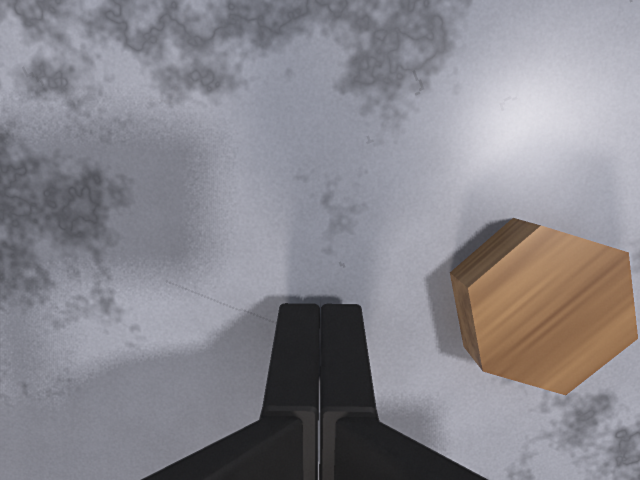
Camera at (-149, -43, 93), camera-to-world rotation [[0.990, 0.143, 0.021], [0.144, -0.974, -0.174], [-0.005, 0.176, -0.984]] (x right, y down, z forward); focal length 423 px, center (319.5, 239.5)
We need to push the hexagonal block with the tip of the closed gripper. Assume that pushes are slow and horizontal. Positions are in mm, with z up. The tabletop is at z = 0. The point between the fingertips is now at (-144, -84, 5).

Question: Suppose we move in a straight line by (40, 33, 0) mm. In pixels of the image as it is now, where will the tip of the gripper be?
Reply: (528, 231)

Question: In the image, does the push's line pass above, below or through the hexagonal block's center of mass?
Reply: Above it

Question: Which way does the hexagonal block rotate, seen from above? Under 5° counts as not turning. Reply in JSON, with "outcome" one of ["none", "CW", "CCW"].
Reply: {"outcome": "CW"}

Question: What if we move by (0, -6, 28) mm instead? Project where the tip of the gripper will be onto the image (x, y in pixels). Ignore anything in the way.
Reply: (313, 467)

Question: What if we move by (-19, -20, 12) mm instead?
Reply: (211, 455)
